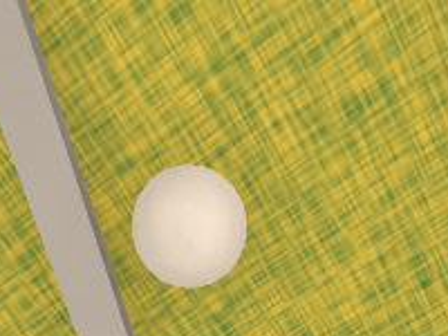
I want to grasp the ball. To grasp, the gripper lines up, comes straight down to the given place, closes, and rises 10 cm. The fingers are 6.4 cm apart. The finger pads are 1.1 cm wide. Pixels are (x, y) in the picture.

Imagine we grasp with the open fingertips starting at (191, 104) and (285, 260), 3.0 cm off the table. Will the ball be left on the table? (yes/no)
yes
